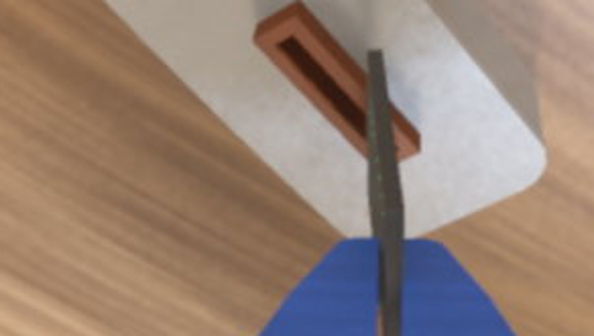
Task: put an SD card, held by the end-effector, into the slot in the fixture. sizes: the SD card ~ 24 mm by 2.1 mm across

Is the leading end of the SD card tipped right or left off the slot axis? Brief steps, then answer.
Leading end at (374,120)
30 mm back along its center line: (392,275)
If it were straight, that would be at (358,289)
The difference has a component of 31.4 px right
At about 8.67 px/mm, that's 31.4 / 8.67 = 3.6 mm
Its tail end leans asin(3.6 / 30) = 7° that way, so its leading end points left
So: left

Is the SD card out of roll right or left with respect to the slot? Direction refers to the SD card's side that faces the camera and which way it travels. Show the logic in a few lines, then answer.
Across its leading end, its midline runs from (366,120) to (381,120)
Matched to the slot, that would run from (368,124) to (380,116)
So it's rolled about 36° right
So: right

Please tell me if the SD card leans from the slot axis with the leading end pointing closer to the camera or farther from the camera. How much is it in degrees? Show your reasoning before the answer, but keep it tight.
If it were straight, the SD card would be seen about 42° from end-on
It's seen about 37° from end-on
Its tail end leans 42 - 37 = 5° closer to the camera, so its leading end points farther from the camera
So: farther, 5°

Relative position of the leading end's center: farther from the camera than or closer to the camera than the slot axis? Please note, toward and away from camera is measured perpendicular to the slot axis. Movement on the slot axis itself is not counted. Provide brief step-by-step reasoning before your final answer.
Leading end at (374,120), slot at (339,99)
Gap along the axis ≈ 2.5 mm
Pushed straight in, it lands at (375,109)
Its miss has a component of 5.1 px farther from the camera
Scale that way ≈ 5.31 px/mm
Offset = 5.1 / 5.31 = 1.0 mm
So: farther
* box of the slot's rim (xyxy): [276, 36, 397, 156]
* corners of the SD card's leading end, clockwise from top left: (366,48), (382,48), (380,184), (366,185)
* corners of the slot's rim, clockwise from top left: (276,45), (292,36), (397,149), (381,156)
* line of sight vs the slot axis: 41°
